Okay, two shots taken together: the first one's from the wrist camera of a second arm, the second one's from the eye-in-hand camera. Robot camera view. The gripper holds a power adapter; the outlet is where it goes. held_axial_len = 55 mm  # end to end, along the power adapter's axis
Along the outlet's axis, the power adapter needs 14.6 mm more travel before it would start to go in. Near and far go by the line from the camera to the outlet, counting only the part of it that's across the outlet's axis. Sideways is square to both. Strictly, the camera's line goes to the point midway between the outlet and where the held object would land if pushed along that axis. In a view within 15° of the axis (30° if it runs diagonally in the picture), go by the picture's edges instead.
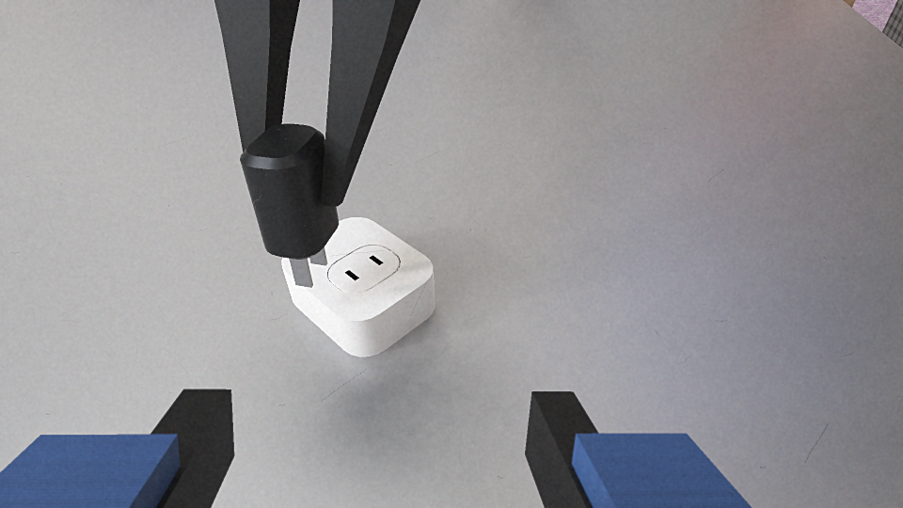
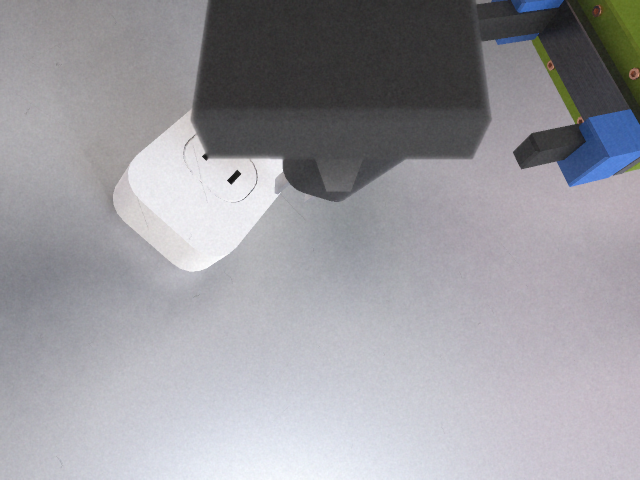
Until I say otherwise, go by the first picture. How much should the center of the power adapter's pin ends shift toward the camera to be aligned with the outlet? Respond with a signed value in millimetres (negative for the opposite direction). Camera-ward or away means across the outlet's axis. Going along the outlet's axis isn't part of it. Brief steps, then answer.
The first picture: lower end at (312, 274), outlet at (364, 267)
The second picture: lower end at (291, 191), outlet at (222, 165)
Let g be the gap along the axis, d the offset away from the first picture's camera, and s the offset to the right in the first picture
s ≈ -20.1 mm
In the first picture it looks 0.7 mm out along the axis: 0.75 g + 0.66 d + 0.04 s = 0.7
In the second picture it looks 11.2 mm out along the axis: 0.59 g - 0.72 d + 0.38 s = 11.2
Solving: g = 14.5 mm, d = -14.2 mm
Final answer: -14.2

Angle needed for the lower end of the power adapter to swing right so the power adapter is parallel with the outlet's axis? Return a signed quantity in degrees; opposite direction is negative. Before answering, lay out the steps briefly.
Lower end at (312, 274)
50 mm back along its center line: (285, 154)
If it were straight, that would be at (281, 157)
The difference has a component of 4.0 px right
At about 3.3 px/mm, that's 4.0 / 3.3 = 1.2 mm
Its tail end leans asin(1.2 / 50) = 1° that way, so its lower end points left
Final answer: 1

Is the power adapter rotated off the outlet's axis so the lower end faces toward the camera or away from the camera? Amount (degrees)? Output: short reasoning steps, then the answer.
Lower end at (312, 274)
50 mm back along its center line: (285, 154)
If it were straight, that would be at (281, 157)
The difference has a component of 3.2 px away from the camera
At about 1.59 px/mm, that's 3.2 / 1.59 = 2.0 mm
Its tail end leans asin(2.0 / 50) = 2° that way, so its lower end points toward the camera
Final answer: 2 degrees toward

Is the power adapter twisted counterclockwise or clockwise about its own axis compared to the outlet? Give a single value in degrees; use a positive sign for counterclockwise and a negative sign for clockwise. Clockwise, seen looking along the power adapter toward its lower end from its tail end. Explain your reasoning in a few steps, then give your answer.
Across its lower end, its midline runs from (304, 273) to (320, 276)
Matched to the outlet, that would run from (307, 271) to (317, 278)
So it's rolled about 31° counterclockwise
Final answer: 31

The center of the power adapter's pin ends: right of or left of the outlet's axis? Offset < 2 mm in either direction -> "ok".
Left

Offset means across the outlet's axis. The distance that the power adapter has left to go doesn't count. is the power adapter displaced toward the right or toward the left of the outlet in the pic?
toward the left
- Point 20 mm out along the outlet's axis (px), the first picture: (357, 229)
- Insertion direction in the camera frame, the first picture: [0.02, 0.75, 0.66]
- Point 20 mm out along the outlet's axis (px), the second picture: (245, 141)
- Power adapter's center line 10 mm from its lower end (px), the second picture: (304, 180)
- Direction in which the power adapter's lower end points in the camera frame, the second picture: [-0.53, 0.31, 0.79]
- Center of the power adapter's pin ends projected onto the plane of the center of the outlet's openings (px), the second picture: (272, 205)
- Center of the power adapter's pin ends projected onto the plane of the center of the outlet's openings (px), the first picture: (319, 302)
